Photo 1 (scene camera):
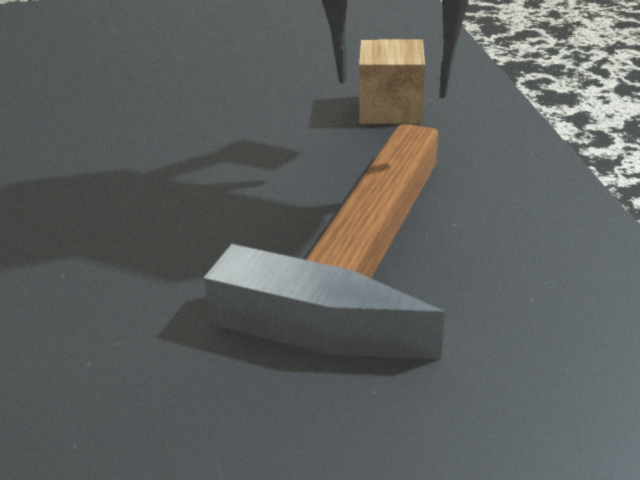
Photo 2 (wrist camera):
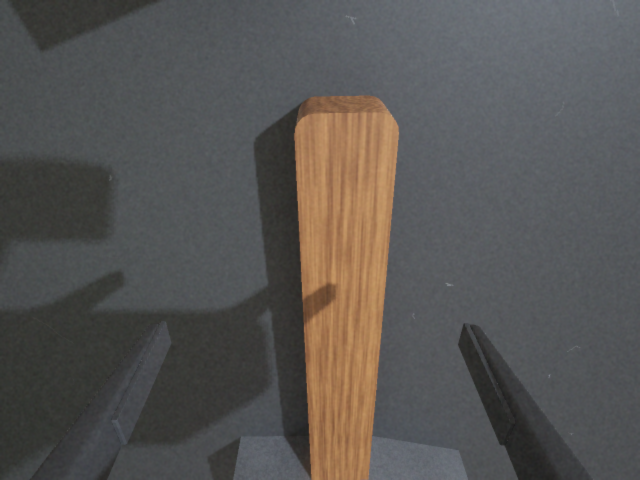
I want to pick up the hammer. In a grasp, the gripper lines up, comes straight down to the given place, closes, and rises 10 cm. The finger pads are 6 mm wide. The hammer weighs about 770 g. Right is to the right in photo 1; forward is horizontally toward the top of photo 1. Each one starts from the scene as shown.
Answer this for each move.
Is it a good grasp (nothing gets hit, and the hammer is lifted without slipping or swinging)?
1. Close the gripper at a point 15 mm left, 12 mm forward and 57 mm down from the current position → No.
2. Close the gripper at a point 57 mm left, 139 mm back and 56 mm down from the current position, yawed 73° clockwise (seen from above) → Yes.
